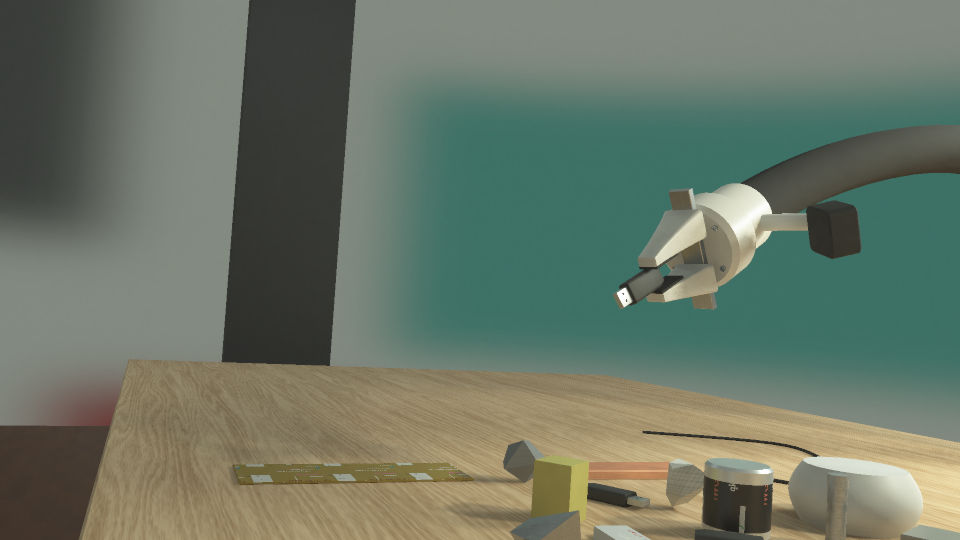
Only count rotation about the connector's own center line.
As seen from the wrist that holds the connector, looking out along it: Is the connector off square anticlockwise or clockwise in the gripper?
Clockwise
